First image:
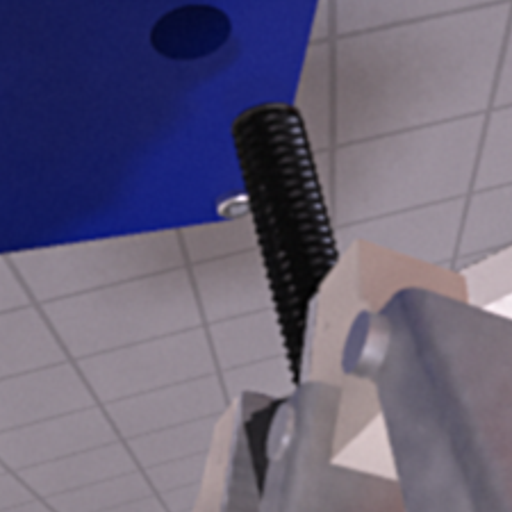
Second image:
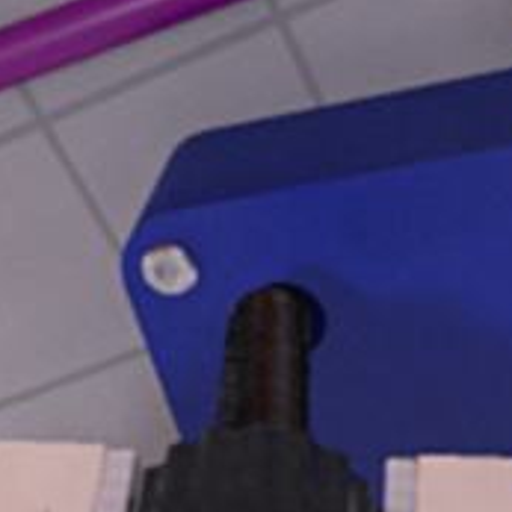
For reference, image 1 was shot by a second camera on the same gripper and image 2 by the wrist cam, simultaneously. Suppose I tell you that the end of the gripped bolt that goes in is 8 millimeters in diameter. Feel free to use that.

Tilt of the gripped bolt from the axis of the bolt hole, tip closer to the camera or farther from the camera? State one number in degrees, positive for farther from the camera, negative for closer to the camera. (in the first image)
-3.8
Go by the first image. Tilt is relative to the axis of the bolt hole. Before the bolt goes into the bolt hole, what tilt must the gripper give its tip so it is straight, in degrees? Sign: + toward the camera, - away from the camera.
-3.8°
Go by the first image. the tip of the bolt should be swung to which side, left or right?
left
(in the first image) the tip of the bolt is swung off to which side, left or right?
right
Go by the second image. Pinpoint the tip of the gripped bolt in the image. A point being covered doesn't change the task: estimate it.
(269, 323)
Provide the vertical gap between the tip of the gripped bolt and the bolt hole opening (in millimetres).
11.1
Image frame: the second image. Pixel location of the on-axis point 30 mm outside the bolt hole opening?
(244, 481)
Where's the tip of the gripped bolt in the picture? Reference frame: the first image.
(266, 120)
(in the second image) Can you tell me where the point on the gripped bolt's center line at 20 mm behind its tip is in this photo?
(261, 439)
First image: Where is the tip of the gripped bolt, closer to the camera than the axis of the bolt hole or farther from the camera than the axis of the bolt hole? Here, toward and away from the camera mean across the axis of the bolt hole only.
Farther
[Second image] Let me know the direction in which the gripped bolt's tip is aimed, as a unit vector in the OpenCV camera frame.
[-0.05, -0.60, 0.80]
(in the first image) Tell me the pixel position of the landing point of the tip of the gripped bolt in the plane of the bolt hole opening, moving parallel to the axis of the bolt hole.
(238, 37)
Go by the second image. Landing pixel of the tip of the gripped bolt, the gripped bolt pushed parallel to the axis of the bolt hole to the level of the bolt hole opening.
(283, 272)
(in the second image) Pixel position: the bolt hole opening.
(284, 321)
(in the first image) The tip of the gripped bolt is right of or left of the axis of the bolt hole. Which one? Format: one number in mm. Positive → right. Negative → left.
4.7
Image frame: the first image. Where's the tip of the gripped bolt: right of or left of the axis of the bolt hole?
Right
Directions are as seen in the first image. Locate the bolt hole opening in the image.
(191, 33)
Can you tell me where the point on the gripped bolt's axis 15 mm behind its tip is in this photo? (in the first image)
(298, 247)
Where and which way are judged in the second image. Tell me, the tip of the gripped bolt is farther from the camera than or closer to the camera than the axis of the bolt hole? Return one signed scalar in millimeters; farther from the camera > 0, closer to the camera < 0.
-5.3
